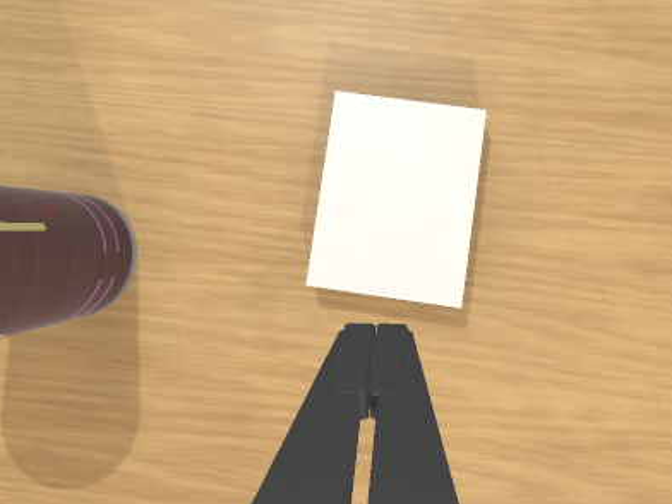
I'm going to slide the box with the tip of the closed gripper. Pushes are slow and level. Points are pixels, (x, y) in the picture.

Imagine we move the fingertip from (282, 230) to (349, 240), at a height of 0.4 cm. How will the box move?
It slides, and turns counterclockwise by about 20° (seen from above).
